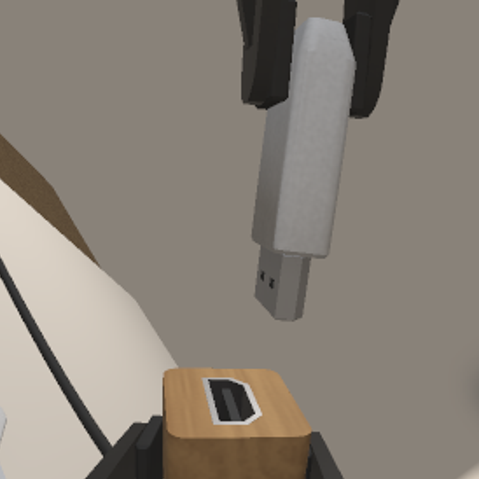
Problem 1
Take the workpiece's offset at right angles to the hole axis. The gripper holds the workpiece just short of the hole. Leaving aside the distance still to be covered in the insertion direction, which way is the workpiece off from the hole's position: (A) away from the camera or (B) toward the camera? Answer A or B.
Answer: A
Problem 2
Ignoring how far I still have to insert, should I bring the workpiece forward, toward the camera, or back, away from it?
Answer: I should bring it forward.
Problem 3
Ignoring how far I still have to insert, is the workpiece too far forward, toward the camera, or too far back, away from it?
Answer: It's too far back.
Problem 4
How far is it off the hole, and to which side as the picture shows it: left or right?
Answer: 5.7 mm to the right
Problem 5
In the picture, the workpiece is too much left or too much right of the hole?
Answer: Too much right
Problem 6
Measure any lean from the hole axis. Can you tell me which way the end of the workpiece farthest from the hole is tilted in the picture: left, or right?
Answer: Right
